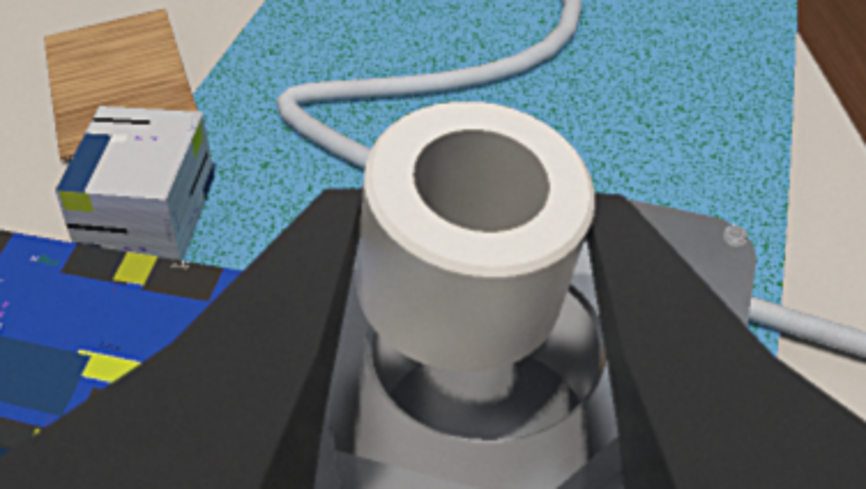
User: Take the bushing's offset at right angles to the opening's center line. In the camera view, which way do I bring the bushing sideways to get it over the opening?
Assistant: To the right
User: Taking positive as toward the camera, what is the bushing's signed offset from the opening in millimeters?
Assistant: -6.2 mm
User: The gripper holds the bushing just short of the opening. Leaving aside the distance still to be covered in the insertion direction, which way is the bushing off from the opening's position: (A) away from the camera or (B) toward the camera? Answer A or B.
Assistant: A
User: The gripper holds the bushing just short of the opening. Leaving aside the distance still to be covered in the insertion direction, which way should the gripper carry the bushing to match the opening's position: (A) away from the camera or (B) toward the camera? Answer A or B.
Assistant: B
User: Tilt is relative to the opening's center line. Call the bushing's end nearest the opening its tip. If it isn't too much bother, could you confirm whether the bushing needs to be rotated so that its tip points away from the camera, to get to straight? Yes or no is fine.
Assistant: No
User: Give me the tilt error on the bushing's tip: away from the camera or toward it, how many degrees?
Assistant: Away from the camera, 6°
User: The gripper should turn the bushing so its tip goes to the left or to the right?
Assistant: So the tip goes to the right.
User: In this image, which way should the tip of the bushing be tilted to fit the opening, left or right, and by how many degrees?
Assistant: Right, 7 degrees
